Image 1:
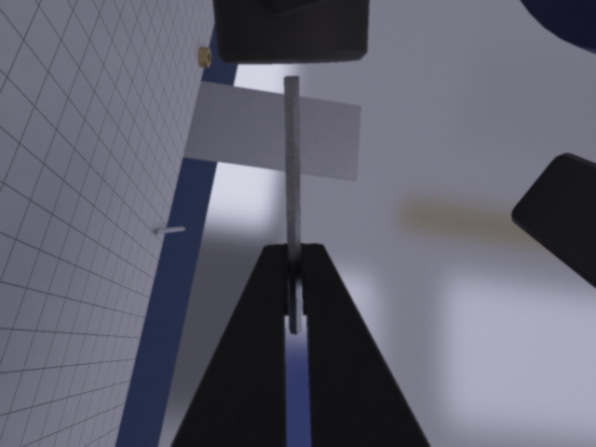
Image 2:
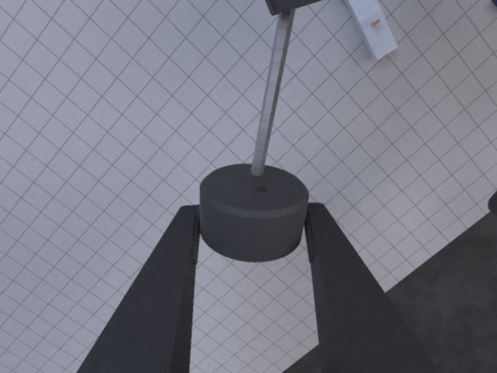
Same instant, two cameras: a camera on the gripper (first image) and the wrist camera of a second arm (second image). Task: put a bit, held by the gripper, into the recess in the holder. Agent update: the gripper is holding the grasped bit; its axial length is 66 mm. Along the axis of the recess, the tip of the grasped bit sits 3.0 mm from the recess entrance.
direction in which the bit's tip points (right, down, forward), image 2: [-0.16, 0.88, 0.45]
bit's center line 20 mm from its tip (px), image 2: (269, 106)
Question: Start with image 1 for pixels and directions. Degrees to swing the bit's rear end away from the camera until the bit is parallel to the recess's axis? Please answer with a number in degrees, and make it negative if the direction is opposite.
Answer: 5
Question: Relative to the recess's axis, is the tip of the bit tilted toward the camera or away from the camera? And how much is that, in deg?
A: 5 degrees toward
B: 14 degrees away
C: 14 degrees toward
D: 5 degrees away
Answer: D
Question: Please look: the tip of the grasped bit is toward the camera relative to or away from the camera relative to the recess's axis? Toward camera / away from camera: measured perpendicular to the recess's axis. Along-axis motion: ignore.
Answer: away
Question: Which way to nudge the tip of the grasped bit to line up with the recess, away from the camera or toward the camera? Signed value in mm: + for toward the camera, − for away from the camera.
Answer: 1.6
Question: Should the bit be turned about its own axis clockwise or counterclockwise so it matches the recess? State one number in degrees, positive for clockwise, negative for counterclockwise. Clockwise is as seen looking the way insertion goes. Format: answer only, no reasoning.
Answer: -2
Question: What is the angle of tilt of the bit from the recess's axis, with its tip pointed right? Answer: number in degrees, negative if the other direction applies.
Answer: 1
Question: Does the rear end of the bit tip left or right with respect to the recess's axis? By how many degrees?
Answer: 1 degree left
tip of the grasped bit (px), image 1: (291, 76)
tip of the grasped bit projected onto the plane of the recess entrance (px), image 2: (255, 183)
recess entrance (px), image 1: (306, 61)
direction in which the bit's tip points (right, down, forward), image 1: [-0.01, -0.96, -0.29]
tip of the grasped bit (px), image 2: (256, 174)
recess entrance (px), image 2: (261, 188)
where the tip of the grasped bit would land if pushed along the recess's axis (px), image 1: (290, 62)
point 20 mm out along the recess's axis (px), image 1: (307, 152)
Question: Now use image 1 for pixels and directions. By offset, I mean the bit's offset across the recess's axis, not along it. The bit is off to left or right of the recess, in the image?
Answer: Left
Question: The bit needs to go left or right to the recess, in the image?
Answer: Right
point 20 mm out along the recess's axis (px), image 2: (268, 121)
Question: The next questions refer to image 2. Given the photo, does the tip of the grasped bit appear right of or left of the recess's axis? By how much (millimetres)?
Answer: 1.8 mm left
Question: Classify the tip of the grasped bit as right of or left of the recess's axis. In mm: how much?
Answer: 1.8 mm left
